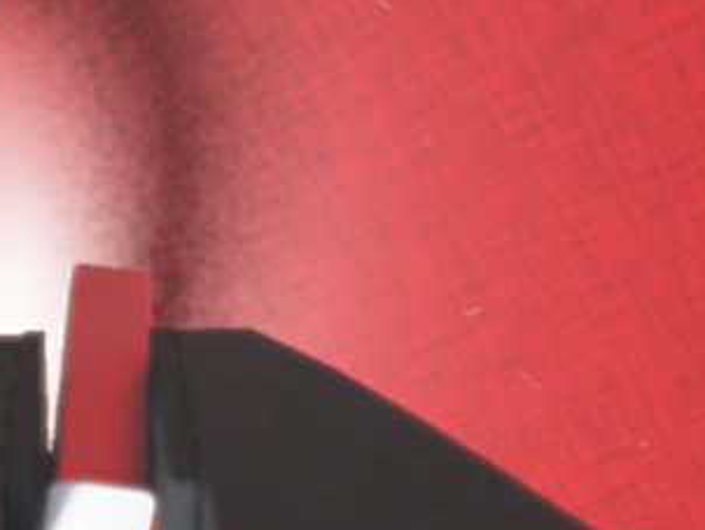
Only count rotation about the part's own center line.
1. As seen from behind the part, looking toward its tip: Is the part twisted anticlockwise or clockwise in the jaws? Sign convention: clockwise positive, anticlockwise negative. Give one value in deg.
9
